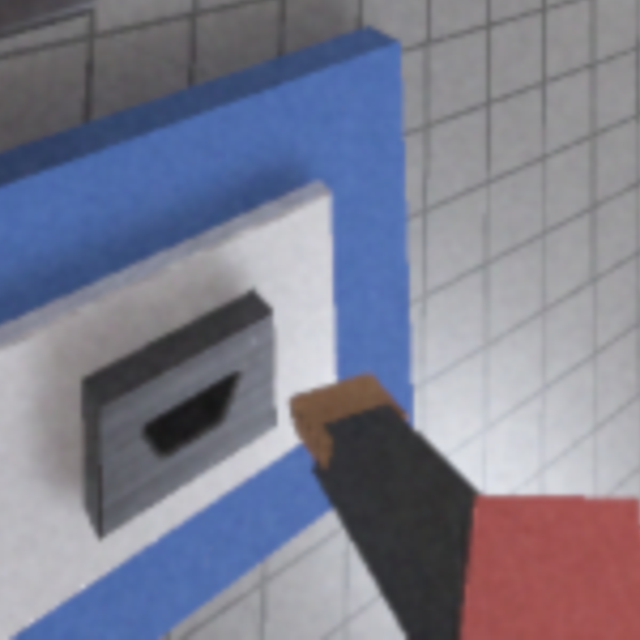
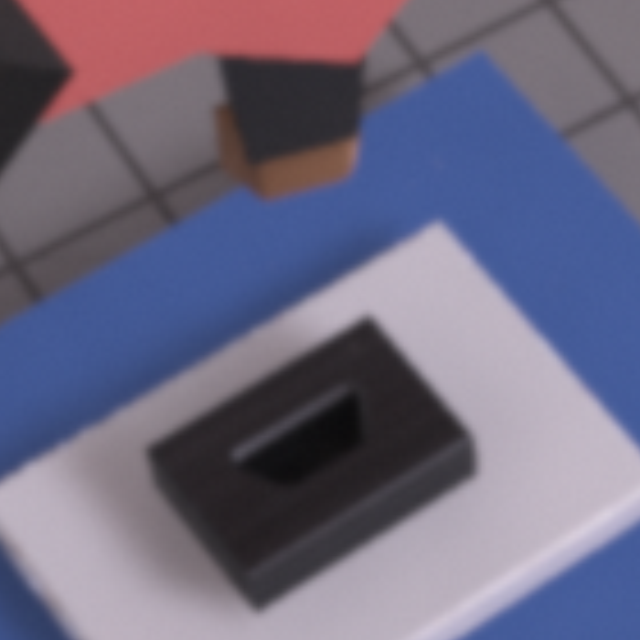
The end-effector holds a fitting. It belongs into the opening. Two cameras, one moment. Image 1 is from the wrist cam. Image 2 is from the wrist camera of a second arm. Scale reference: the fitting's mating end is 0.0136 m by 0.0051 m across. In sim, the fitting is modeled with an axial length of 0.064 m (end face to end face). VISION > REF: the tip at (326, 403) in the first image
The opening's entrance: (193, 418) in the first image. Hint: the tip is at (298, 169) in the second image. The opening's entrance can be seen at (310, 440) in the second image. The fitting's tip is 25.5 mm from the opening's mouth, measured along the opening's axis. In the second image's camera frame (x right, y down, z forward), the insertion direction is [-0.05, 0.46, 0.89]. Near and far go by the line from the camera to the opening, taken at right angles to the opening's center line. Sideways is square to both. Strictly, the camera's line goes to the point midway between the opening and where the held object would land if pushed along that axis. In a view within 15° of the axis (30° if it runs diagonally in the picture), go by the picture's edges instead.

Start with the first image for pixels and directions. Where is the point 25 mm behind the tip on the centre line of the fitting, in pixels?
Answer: (431, 538)

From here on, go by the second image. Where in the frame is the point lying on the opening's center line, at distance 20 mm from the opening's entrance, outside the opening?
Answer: (291, 328)

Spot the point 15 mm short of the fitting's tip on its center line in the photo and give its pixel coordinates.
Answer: (290, 76)

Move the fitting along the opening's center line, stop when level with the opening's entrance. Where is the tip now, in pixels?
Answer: (321, 321)

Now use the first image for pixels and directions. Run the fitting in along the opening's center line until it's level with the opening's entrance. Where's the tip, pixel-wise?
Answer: (247, 313)

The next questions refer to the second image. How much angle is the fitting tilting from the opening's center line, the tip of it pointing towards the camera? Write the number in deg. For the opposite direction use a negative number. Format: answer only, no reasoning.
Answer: -4

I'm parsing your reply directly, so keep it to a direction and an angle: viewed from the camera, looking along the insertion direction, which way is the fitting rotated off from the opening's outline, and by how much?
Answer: clockwise 17°

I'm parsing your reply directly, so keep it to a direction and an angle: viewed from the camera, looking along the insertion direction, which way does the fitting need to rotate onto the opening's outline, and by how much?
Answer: counterclockwise 17°

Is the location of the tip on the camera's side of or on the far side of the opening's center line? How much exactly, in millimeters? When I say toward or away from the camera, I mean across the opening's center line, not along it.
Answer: Far side, 13.8 mm

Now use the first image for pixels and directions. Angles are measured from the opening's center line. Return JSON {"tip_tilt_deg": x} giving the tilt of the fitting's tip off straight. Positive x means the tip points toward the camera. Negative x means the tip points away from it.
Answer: {"tip_tilt_deg": 4}

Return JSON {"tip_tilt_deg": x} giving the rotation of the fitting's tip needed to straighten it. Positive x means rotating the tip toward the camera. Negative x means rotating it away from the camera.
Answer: {"tip_tilt_deg": -4}
